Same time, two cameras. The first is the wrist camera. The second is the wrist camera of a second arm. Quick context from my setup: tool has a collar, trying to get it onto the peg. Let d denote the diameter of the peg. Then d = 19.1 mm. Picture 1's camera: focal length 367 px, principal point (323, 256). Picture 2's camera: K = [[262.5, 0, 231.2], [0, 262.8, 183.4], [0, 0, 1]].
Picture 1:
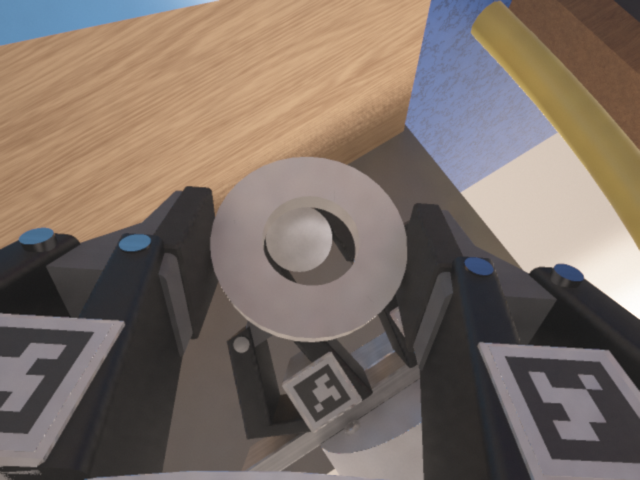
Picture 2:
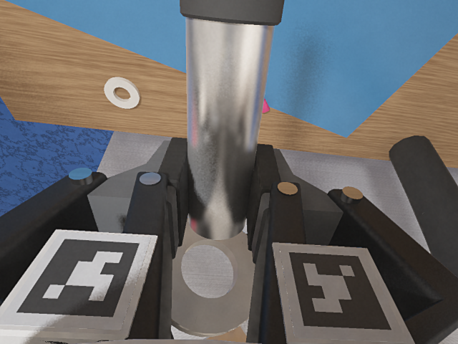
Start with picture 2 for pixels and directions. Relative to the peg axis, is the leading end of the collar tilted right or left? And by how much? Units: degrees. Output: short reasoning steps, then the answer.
Leading end at (210, 266)
10 mm back along its center line: (203, 275)
If it were straight, that would be at (209, 283)
The difference has a component of 6.7 px left
At about 2.56 px/mm, that's 6.7 / 2.56 = 2.6 mm
Its tail end leans asin(2.6 / 10) = 15° that way, so its leading end points right
Answer: right, 15 degrees

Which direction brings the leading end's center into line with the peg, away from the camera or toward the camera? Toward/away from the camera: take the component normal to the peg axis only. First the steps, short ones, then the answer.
Leading end at (210, 266), peg at (217, 218)
Gap along the axis ≈ 20.2 mm
Pushed straight on, it lands at (212, 226)
Its miss has a component of 8.1 px toward the camera
Scale that way ≈ 2.1 px/mm
Offset = 8.1 / 2.1 = 3.9 mm
Answer: away

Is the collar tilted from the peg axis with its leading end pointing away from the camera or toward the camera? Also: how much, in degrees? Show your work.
Leading end at (210, 266)
10 mm back along its center line: (203, 275)
If it were straight, that would be at (209, 283)
The difference has a component of 6.5 px away from the camera
At about 2.23 px/mm, that's 6.5 / 2.23 = 2.9 mm
Its tail end leans asin(2.9 / 10) = 17° that way, so its leading end points toward the camera
Answer: toward, 17 degrees
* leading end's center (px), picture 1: (310, 247)
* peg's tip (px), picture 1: (299, 238)
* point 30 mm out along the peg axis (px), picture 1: (294, 235)
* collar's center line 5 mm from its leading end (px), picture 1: (311, 239)
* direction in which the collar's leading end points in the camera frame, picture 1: [-0.10, 0.36, 0.93]
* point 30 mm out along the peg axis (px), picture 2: (213, 274)
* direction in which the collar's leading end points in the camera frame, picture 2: [0.34, -0.57, -0.75]
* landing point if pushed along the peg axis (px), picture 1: (310, 247)
